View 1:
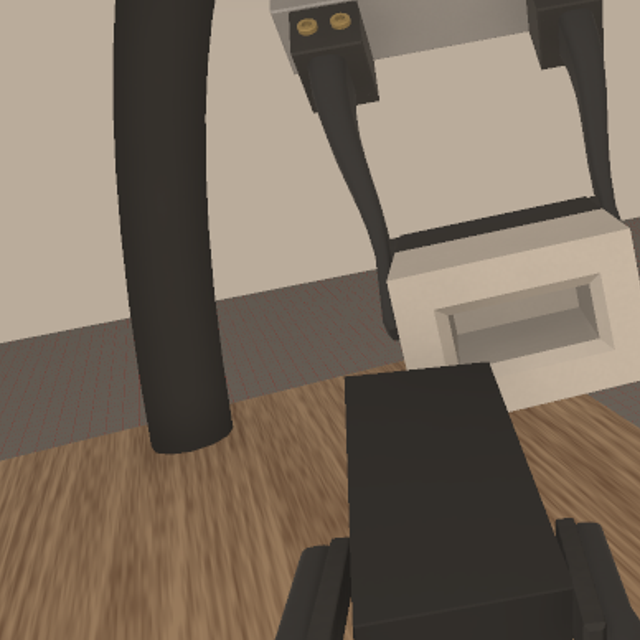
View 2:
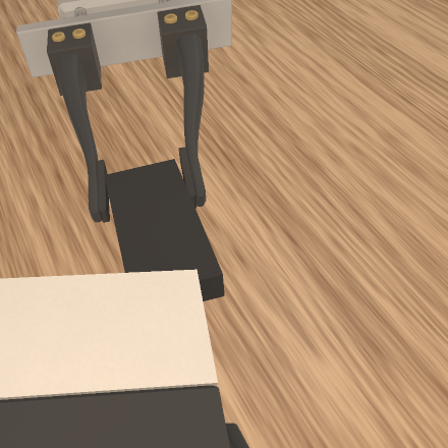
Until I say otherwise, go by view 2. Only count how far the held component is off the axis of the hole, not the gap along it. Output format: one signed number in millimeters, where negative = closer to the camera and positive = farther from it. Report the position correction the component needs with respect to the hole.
-6.0

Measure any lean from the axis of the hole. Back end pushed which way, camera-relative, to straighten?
Toward the camera.

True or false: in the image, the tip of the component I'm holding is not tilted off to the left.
True

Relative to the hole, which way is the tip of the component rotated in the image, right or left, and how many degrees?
Right, 5.8 degrees

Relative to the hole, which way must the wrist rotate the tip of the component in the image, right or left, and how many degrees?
Left, 5.8 degrees

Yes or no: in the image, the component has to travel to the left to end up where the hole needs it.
Yes
